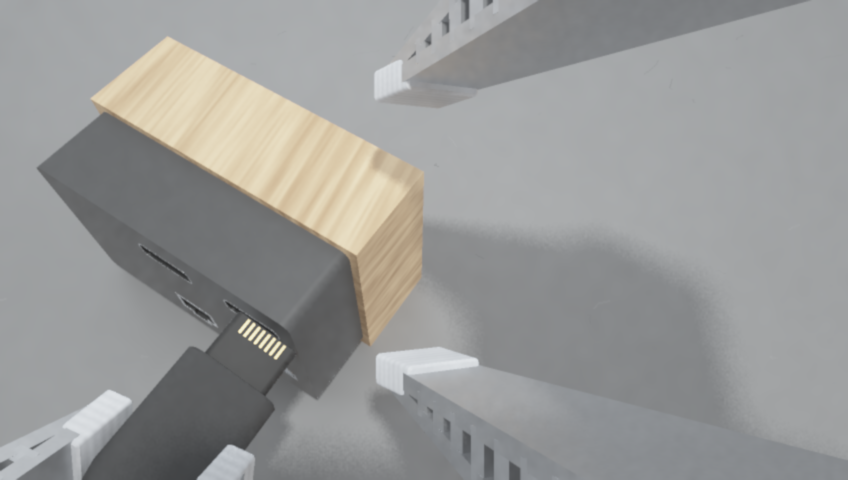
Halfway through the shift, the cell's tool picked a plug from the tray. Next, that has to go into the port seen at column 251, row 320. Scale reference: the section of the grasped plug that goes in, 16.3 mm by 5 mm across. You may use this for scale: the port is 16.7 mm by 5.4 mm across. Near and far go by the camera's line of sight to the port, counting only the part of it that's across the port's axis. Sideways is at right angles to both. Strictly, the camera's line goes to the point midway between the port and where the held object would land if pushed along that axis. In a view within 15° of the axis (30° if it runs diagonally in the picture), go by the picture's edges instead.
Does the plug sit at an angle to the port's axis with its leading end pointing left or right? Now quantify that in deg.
left, 1°
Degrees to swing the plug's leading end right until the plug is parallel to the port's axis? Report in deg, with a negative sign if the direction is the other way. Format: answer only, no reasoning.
1
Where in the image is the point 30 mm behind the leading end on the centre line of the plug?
(176, 448)
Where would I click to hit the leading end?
(267, 333)
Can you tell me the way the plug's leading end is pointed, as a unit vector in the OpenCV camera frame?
[0.52, -0.73, 0.45]
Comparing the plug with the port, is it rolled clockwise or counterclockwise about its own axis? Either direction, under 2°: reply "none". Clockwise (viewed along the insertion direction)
clockwise
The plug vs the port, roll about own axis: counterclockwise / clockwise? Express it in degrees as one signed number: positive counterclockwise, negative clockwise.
-19
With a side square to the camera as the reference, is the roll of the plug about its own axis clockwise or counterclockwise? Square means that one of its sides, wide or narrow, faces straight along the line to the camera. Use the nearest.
counterclockwise
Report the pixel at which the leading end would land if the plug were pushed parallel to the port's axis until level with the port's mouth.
(275, 324)
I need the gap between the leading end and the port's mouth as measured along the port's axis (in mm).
3 mm
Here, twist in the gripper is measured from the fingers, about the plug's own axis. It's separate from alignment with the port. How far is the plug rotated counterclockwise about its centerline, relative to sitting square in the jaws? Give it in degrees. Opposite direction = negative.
-21
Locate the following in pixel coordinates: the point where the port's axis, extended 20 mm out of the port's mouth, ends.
(195, 386)
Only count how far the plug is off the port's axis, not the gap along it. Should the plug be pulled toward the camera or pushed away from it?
pushed
